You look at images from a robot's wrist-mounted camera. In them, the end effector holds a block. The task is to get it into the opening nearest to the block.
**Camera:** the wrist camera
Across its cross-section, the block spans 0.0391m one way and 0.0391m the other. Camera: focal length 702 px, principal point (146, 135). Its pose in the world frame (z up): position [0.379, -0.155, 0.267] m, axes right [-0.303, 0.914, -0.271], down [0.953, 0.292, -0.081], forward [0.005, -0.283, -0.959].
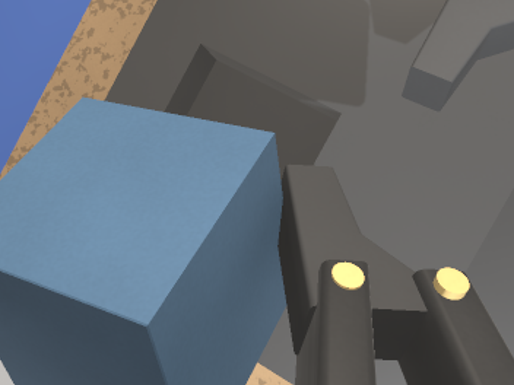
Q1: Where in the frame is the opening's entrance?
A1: (231, 146)

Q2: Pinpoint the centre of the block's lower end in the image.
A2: (190, 193)

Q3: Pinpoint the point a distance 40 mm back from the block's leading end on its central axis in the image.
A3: (70, 360)

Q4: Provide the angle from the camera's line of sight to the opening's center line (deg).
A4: 10°

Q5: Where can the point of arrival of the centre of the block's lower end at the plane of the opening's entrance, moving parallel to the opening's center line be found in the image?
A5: (228, 194)

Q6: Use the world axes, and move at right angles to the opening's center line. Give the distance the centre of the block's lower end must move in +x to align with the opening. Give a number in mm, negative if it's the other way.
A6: -11.7

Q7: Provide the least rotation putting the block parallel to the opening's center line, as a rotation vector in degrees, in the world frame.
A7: [-7, -47, 0]

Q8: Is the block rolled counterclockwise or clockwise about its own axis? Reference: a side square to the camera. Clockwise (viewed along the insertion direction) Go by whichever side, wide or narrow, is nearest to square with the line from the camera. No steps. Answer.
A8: Counterclockwise

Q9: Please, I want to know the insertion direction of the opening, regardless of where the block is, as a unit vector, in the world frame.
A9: [0.00, 0.00, -1.00]

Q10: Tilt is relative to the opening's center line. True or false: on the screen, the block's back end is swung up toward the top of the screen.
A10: False

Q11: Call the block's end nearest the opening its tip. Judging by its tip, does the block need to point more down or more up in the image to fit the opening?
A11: down

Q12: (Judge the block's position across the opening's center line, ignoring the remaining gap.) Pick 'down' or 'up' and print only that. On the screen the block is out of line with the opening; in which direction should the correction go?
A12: up

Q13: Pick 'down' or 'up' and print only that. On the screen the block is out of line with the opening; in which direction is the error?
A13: down

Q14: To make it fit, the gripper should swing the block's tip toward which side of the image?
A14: Left

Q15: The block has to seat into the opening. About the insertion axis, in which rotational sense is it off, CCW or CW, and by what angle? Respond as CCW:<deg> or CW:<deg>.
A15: CCW:22

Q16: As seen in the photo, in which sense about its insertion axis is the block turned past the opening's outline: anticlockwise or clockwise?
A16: anticlockwise
